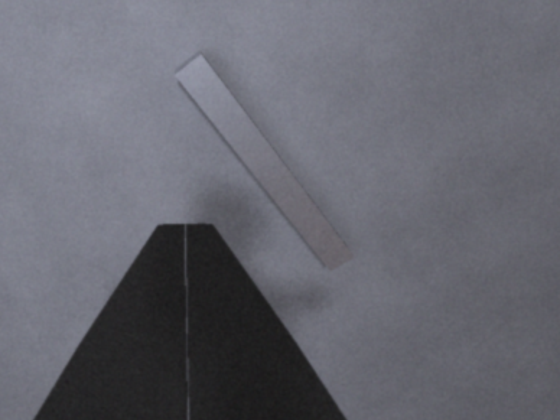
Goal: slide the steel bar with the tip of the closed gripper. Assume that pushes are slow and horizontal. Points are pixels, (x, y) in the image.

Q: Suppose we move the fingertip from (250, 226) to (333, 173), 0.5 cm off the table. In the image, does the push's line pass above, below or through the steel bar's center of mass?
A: Below it

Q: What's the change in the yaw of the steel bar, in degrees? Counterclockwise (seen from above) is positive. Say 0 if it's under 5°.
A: 30
